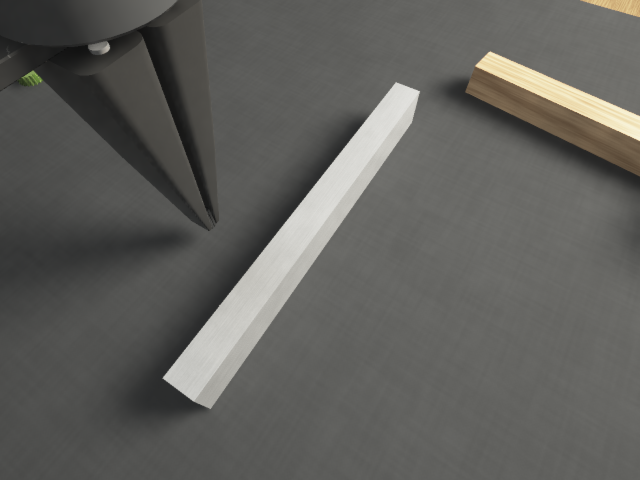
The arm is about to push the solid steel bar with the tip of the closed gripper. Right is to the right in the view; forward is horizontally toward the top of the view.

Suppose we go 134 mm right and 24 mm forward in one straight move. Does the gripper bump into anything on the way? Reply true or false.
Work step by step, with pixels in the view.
Path of the gripper's tip: (206, 222) to (434, 187)
Height above the table: 12 mm to 12 mm
After 51 mm, a finger hits the solid steel bar at (298, 207).
Answer: true
